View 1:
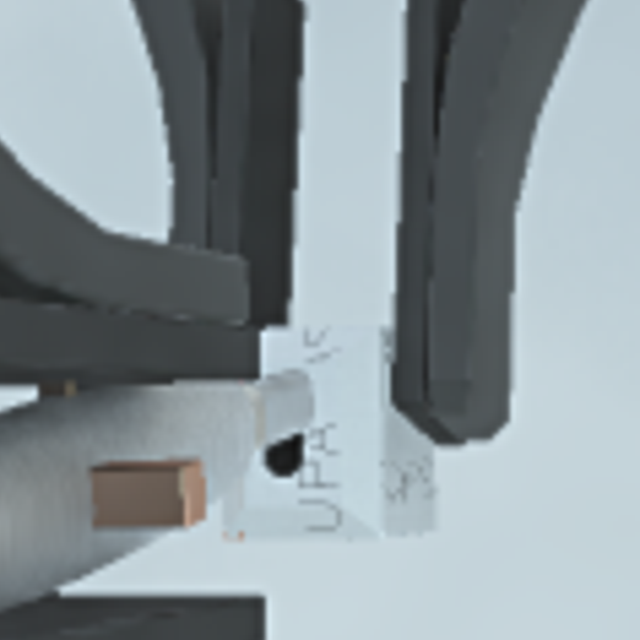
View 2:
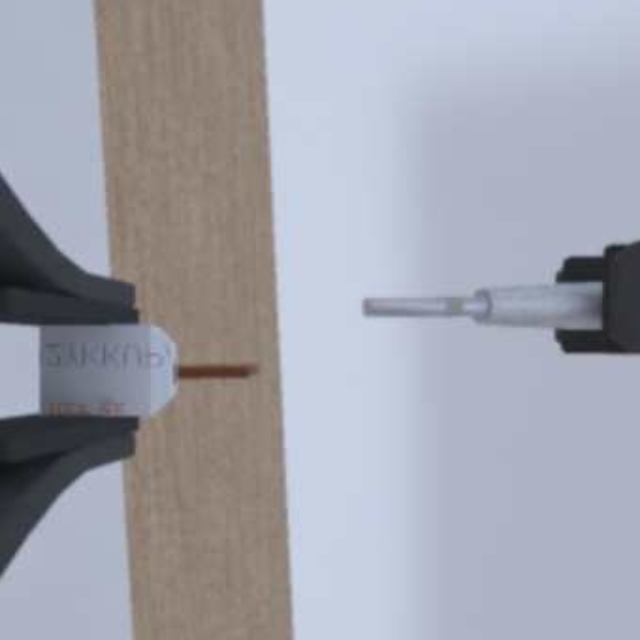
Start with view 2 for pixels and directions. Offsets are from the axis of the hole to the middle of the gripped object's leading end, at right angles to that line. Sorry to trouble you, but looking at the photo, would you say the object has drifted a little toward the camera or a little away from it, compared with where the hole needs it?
toward

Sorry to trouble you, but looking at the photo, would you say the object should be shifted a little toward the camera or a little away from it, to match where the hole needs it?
away

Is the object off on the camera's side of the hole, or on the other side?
the camera's side

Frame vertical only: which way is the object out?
Toward the top

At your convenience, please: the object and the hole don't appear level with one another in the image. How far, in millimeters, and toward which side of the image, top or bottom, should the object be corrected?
Toward the bottom, 9 mm

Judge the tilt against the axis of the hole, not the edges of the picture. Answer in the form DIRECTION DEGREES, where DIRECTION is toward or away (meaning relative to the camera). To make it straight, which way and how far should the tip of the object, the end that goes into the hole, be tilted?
away 7
